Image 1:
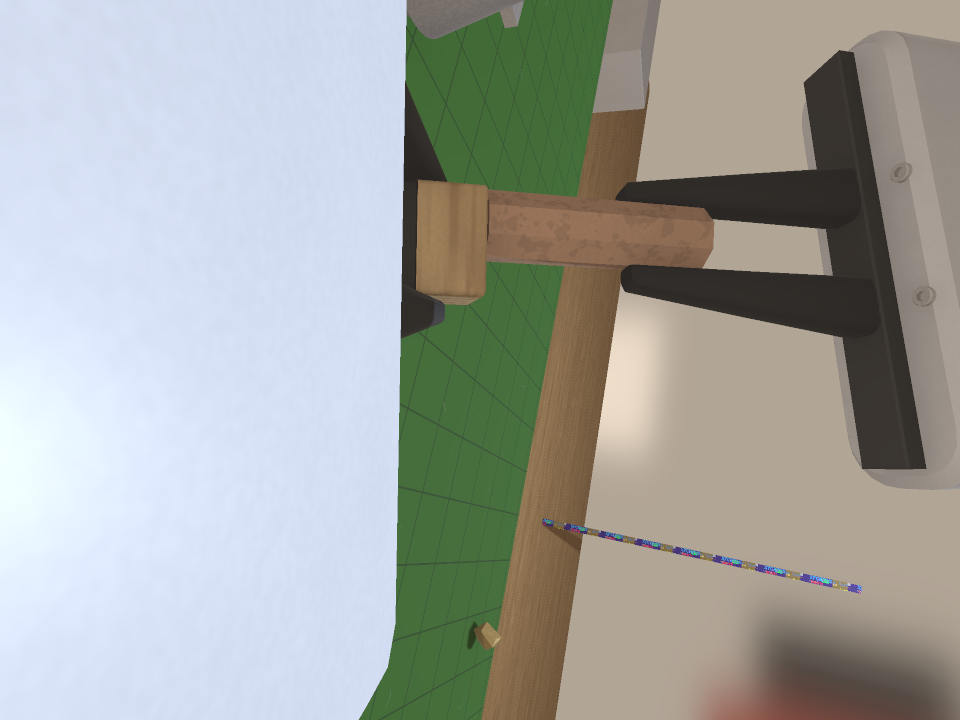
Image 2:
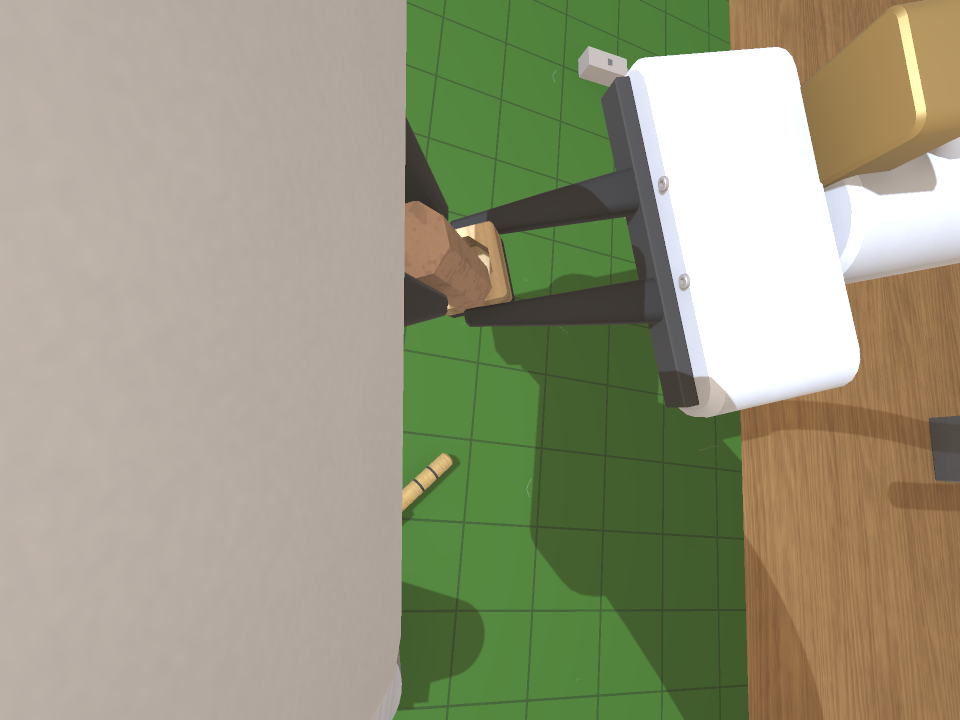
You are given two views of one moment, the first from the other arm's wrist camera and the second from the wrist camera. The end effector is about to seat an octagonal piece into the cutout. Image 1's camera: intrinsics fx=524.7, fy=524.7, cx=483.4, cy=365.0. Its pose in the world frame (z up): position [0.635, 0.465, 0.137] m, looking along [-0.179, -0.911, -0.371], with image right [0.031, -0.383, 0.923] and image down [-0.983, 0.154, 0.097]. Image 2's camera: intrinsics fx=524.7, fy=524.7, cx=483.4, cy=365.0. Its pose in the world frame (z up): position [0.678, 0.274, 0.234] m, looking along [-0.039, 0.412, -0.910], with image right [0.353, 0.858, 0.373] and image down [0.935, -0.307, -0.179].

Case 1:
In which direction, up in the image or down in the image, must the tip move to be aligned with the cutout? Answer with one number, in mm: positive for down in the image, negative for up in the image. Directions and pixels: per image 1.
5.7
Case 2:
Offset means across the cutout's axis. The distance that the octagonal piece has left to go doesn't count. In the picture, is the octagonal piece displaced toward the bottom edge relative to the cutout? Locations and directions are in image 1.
No
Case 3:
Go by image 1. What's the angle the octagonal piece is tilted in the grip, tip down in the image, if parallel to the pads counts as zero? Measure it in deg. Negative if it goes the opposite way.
0
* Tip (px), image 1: [482, 226]
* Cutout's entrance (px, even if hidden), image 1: [477, 250]
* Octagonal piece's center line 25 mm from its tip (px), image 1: [580, 233]
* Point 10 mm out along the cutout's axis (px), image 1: [517, 252]
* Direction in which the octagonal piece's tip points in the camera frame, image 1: [-0.98, -0.02, -0.19]
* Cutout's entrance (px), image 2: [462, 266]
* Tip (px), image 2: [465, 283]
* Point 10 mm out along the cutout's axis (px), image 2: [455, 260]
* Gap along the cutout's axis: 1.2 mm
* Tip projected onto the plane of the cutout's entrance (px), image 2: [466, 284]
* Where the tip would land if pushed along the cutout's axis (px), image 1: [477, 225]
